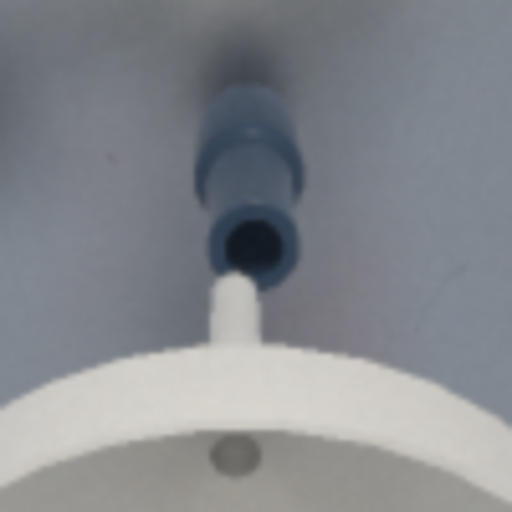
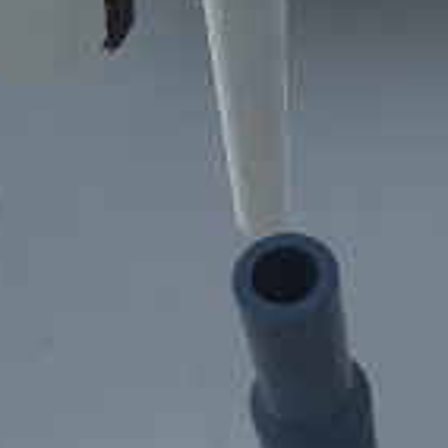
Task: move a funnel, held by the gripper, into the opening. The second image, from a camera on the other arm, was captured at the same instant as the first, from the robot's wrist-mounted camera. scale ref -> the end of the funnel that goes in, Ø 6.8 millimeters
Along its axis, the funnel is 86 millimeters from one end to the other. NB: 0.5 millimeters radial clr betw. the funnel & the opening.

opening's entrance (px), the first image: [253, 248]
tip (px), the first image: [234, 294]
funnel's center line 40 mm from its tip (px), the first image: [235, 466]
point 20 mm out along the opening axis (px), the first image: [257, 305]
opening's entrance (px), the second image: [284, 275]
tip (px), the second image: [263, 214]
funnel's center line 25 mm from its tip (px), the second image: [248, 51]
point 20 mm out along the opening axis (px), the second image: [263, 167]
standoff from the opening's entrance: 15.6 mm
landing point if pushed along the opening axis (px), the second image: [280, 295]
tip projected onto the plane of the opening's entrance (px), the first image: [233, 251]

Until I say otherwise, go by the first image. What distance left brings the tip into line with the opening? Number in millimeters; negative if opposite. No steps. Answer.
-2.7

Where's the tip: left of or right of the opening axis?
left

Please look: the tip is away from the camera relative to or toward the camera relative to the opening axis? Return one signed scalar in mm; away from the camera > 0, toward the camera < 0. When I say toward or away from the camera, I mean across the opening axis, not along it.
+0.2

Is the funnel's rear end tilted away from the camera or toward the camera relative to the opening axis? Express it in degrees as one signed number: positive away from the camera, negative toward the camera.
+4

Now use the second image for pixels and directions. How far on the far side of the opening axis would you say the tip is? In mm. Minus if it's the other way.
-2.6

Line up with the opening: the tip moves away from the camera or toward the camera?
away
